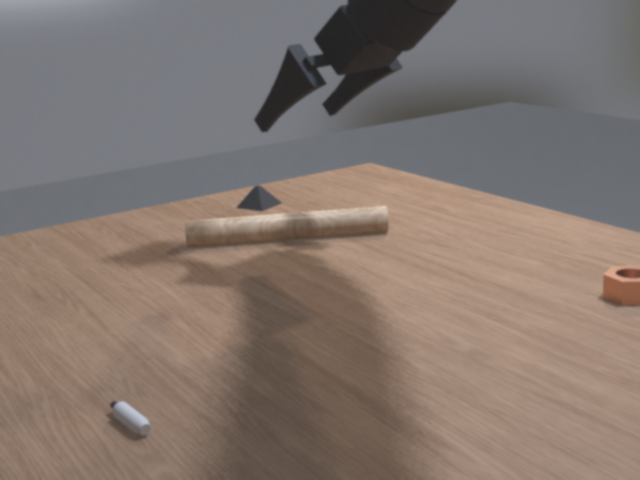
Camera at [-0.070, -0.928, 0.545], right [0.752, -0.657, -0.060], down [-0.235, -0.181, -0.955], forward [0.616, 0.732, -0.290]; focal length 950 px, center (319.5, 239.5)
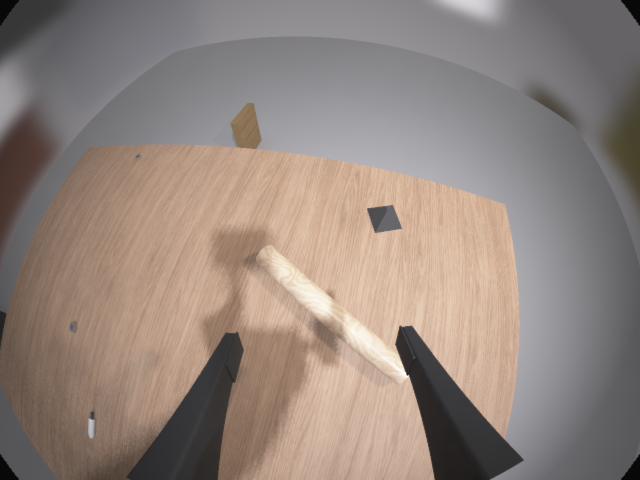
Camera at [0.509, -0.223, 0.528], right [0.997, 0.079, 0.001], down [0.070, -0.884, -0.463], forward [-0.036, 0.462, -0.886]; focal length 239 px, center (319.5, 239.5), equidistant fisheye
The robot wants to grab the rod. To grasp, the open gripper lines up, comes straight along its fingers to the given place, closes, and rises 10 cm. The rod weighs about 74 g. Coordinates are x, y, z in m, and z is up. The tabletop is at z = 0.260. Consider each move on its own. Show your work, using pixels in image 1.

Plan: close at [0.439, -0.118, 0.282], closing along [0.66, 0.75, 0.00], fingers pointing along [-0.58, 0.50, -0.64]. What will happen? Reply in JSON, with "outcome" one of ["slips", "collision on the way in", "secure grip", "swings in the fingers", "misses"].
Open fingertips: [185, 238] and [196, 214]
Their height above the table: 0.022 m
Way in: clear.
The fingers overlap it by 0.017 m from their tips.
Width at the pads: 0.026 m
Once gripped, the pads press on it about 15° from head-on.
Weight: about 74 g
Center of mass: [287, 226]
The pads can hold that.
Answer: {"outcome": "secure grip"}

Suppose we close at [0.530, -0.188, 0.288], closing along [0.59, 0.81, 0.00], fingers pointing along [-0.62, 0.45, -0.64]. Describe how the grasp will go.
Open fingertips: [298, 201] and [304, 223]
Their height above the table: 0.028 m
Way in: clear.
The fingers overlap it by 0.008 m from their tips.
They meet a corner or a slope.
That's too steep for friction to hold.
Answer: It slips out of the fingers as they lift.

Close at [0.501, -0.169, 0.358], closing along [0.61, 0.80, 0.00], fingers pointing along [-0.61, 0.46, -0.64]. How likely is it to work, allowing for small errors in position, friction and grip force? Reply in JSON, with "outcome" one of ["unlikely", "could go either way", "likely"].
Open fingertips: [262, 140] and [263, 157]
Their height above the table: 0.098 m
Way in: clear.
Between the pads: nothing. They close 0.084 m to the side of it.
Answer: {"outcome": "unlikely"}

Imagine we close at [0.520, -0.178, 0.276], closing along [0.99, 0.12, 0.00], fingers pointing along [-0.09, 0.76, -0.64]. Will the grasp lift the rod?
Open fingertips: [258, 234] and [317, 213]
Their height above the table: 0.016 m
Way in: clear.
The fingers overlap it by 0.026 m from their tips.
They meet a corner or a slope.
That's too steep for friction to hold.
Answer: No

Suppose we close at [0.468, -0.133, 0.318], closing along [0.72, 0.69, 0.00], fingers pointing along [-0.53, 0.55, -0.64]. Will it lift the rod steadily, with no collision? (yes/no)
Open fingertips: [210, 199] and [227, 178]
Their height above the table: 0.058 m
Way in: clear.
Between the pads: nothing. They close 0.032 m to the side of it.
Answer: no
